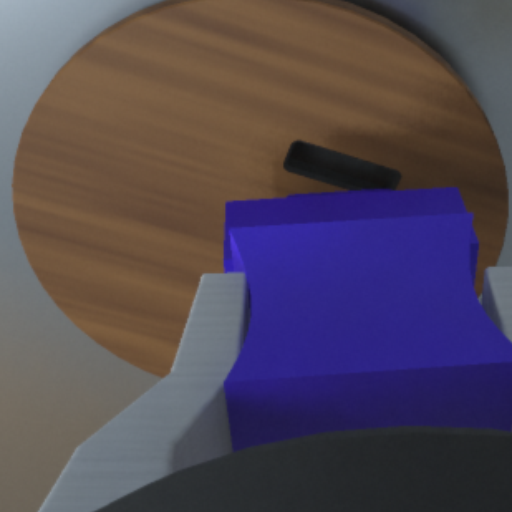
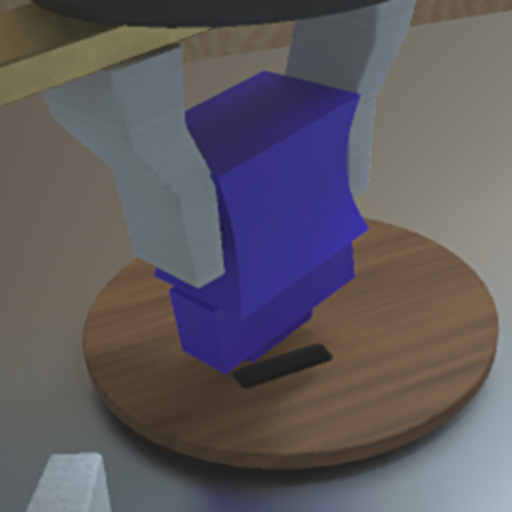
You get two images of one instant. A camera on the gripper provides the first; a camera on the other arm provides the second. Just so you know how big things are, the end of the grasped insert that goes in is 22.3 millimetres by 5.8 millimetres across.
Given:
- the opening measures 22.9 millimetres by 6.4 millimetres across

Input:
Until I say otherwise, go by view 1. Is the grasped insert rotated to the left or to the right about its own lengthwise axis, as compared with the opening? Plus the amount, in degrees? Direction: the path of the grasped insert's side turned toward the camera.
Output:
Left, 22 degrees
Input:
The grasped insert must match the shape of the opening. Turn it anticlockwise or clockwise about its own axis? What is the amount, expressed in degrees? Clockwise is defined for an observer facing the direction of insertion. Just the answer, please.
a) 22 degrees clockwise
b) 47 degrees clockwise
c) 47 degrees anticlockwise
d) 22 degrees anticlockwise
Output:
a
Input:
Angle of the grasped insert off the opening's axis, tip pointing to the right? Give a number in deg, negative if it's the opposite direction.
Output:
-4
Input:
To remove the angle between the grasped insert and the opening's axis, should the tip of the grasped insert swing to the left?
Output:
No
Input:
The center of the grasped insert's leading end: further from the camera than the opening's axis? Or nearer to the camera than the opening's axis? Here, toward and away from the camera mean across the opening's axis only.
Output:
Further
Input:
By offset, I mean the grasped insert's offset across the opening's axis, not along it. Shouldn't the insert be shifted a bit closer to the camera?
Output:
Yes
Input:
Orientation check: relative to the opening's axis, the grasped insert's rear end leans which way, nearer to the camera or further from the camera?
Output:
Further
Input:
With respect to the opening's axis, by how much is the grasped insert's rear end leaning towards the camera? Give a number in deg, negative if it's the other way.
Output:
-2
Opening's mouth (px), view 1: (342, 170)
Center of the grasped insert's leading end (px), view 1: (339, 202)
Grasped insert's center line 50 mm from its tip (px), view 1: (371, 401)
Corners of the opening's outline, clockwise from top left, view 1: (295, 142), (398, 174), (387, 198), (285, 167)
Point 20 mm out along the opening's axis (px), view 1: (346, 228)
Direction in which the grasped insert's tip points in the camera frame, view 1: [-0.06, -0.54, 0.84]
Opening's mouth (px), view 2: (282, 365)
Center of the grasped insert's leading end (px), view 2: (274, 335)
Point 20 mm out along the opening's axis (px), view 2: (278, 297)
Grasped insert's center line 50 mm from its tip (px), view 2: (247, 146)
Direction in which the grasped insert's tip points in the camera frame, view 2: [0.13, 0.80, 0.59]
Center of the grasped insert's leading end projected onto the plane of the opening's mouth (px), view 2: (276, 358)
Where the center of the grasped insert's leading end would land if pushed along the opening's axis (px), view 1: (338, 183)
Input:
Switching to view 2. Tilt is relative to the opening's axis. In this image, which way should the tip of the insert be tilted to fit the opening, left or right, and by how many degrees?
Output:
Left, 4 degrees
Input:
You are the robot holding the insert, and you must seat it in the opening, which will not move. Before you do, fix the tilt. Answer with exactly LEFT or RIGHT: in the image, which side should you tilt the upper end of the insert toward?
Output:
RIGHT
